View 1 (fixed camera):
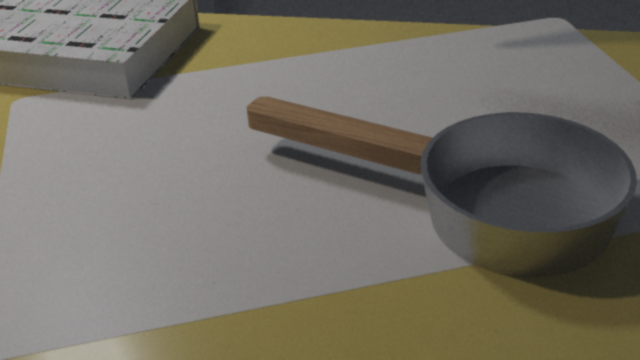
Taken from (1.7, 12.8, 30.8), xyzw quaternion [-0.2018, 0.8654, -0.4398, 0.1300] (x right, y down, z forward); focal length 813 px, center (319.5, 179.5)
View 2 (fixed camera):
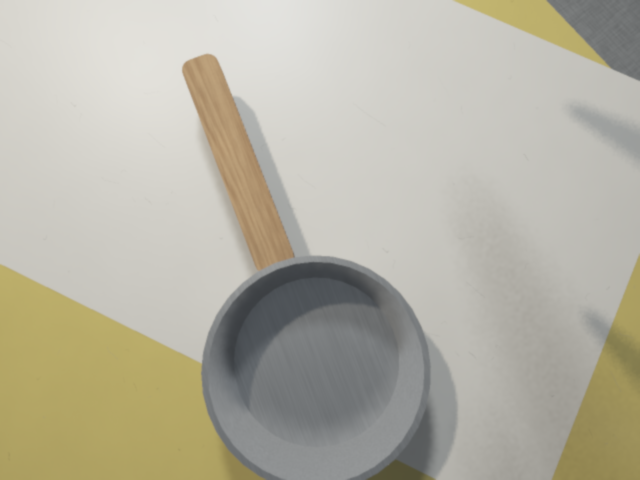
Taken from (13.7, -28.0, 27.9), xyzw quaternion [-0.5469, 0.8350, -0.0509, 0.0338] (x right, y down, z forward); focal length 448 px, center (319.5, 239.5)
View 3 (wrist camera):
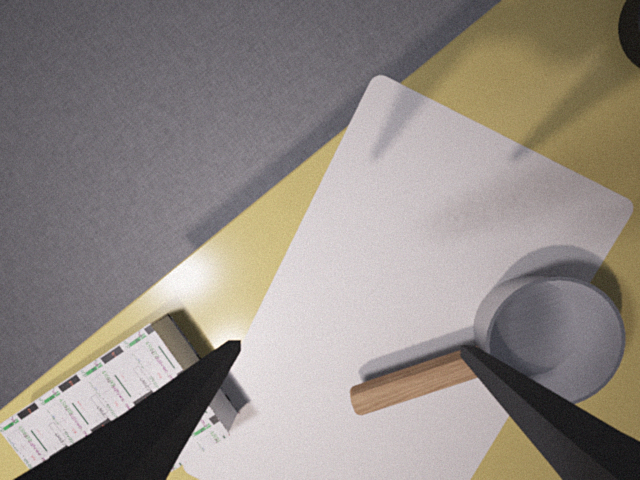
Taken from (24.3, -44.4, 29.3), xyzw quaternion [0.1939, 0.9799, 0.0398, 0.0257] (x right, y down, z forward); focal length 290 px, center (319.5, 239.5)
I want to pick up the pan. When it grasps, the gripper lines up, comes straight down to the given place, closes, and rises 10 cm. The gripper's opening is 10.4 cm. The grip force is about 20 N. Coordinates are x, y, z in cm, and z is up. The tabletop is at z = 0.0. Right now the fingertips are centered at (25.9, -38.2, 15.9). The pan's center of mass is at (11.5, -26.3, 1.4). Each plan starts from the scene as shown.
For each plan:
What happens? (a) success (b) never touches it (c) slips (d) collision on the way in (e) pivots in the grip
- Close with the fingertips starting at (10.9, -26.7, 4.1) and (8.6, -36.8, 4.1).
b
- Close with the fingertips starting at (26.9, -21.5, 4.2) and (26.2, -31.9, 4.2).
b
